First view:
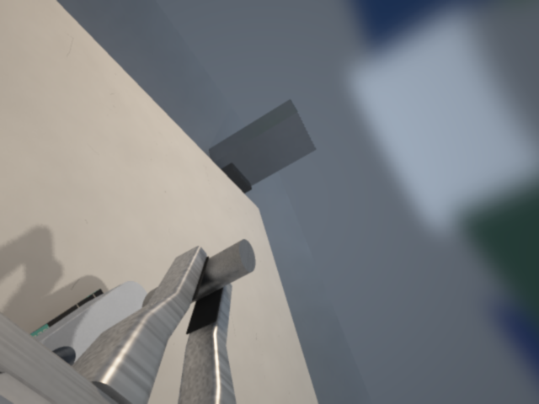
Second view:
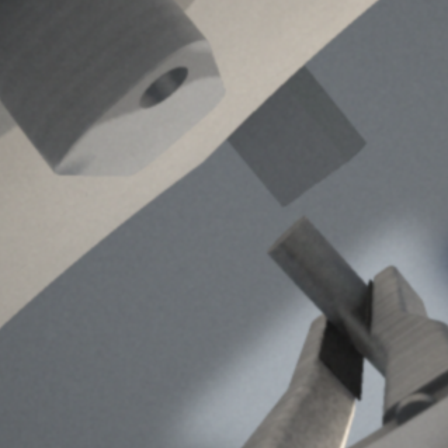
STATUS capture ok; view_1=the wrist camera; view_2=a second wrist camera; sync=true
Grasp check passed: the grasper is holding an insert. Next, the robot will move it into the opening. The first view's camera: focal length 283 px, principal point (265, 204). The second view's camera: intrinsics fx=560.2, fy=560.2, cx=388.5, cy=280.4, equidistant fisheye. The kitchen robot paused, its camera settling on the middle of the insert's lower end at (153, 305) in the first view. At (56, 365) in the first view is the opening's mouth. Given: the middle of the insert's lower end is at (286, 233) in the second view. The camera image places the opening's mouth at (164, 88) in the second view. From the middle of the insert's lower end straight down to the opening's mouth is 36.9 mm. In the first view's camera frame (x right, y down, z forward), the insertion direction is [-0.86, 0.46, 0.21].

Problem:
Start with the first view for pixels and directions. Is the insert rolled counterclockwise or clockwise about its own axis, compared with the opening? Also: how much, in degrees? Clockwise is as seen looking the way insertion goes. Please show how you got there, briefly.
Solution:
Across its tip, its midline runs from (145, 297) to (162, 313)
Matched to the opening, that would run from (146, 295) to (160, 315)
So it's rolled about 16° counterclockwise
So: 16° counterclockwise
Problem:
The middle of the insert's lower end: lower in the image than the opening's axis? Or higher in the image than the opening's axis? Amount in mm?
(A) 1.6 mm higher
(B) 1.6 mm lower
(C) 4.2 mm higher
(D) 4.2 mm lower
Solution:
C
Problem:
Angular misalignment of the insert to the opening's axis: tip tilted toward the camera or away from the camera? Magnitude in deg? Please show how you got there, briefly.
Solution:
If it were straight, the insert would be seen about 51° from end-on
It's seen about 48° from end-on
Its rear end leans 51 - 48 = 3° toward the camera, so its tip points away from the camera
So: 3° away
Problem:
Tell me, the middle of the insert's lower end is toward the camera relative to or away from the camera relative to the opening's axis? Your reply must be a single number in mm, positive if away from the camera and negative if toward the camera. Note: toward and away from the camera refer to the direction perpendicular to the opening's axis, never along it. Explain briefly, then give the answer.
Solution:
The first view: tip at (153, 305), opening at (56, 365)
The second view: tip at (286, 233), opening at (164, 88)
Let g be the gap along the axis, d the offset away from the first view's camera, and s the offset downward in the first view
s ≈ -4.2 mm
In the first view it looks 35.1 mm out along the axis: 0.58 g + 0.81 d + 0.02 s = 35.1
In the second view it looks 39.9 mm out along the axis: 0.97 g + 0.22 d - 0.05 s = 39.9
Solving: g = 37.1 mm, d = 16.9 mm
So: 16.9
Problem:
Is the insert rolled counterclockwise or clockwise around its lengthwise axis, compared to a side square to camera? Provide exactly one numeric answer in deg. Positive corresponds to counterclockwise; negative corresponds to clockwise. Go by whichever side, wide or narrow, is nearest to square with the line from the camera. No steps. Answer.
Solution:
28
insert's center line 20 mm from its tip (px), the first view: (190, 285)
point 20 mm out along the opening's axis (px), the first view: (93, 346)
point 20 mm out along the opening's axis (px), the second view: (232, 171)
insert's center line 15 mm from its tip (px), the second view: (332, 284)
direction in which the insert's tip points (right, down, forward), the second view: [-0.64, -0.72, -0.25]
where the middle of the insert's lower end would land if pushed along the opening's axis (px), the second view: (176, 101)
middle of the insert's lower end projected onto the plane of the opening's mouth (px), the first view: (89, 337)
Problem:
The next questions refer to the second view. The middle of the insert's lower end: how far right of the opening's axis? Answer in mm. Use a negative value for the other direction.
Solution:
0.2
